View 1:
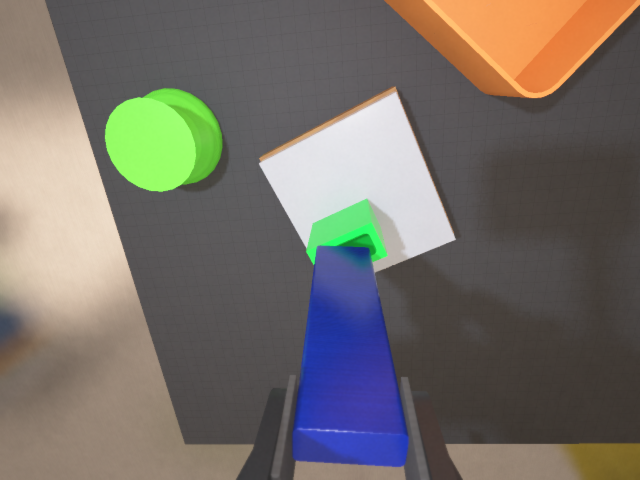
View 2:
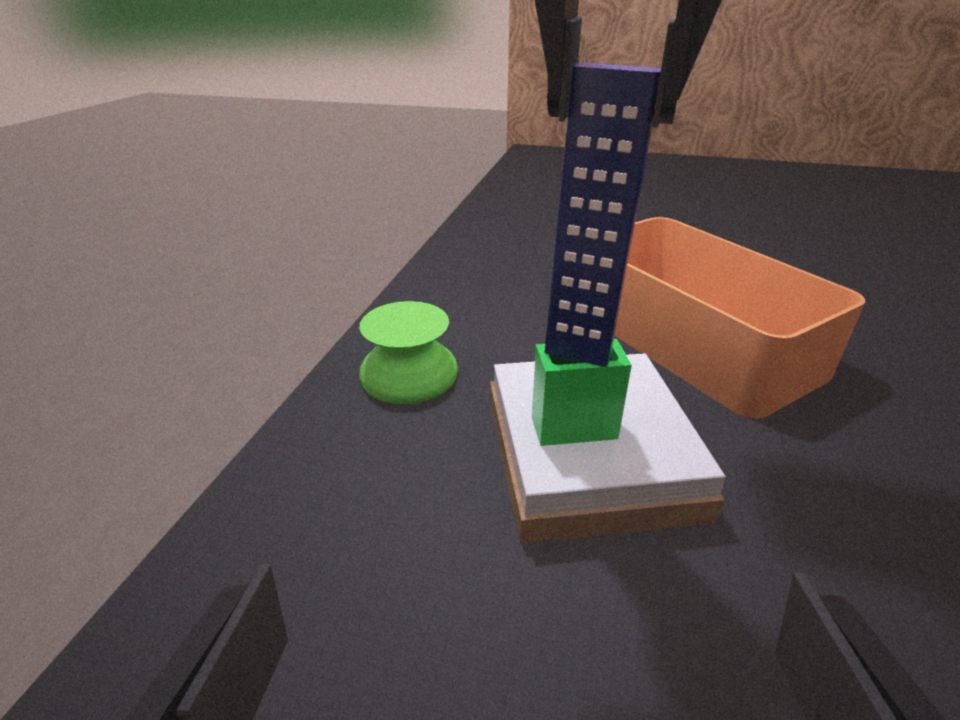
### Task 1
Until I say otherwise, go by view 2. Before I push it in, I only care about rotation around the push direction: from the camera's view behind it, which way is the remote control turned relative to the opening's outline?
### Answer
Clockwise
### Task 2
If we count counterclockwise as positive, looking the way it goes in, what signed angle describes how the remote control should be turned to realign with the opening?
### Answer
29°
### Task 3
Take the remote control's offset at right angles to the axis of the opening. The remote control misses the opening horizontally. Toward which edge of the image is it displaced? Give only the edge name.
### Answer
left
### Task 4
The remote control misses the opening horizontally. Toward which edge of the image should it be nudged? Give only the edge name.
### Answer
right
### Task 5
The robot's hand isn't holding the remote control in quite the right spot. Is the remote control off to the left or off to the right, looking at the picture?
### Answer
It's off to the left.
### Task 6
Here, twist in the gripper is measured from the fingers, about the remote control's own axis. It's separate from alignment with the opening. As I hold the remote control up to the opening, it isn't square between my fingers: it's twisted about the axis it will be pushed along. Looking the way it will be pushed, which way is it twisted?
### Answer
Clockwise
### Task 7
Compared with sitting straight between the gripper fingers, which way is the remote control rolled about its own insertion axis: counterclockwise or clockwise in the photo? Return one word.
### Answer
clockwise
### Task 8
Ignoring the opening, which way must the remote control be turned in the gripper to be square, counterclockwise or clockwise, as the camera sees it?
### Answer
It must be turned counterclockwise in the gripper.
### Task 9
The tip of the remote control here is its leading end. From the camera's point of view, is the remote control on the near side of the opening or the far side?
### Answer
The near side.
